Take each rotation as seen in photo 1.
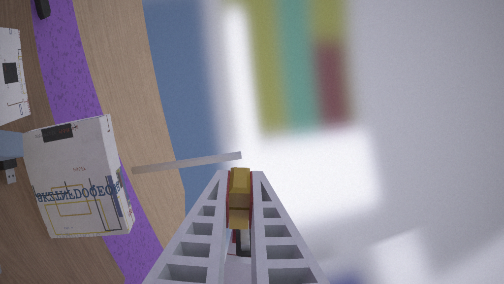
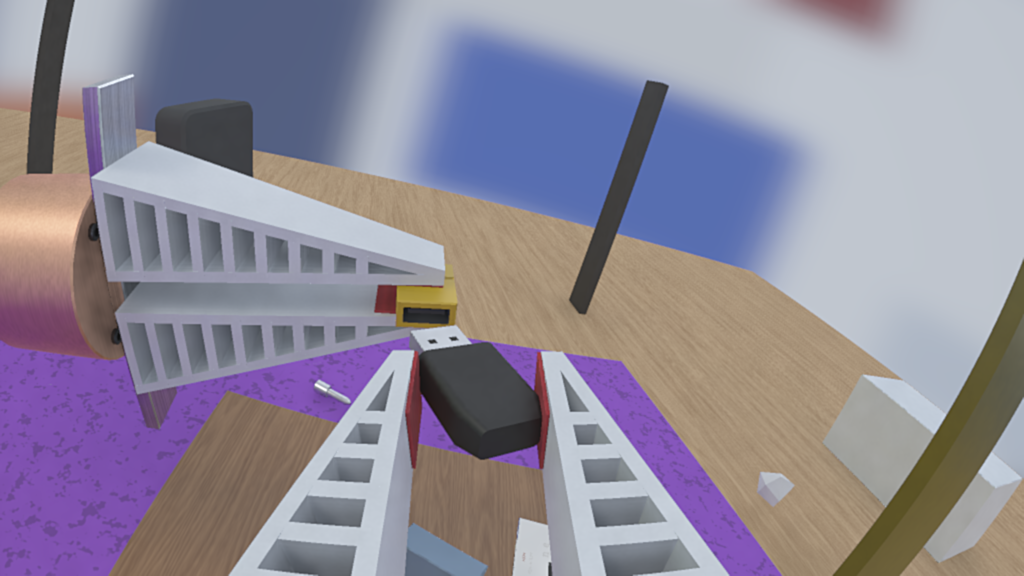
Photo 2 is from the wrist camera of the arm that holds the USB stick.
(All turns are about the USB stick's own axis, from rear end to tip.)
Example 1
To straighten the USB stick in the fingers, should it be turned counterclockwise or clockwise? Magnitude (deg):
clockwise, 9°
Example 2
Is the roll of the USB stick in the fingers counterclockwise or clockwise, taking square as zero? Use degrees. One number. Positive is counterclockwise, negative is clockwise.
9
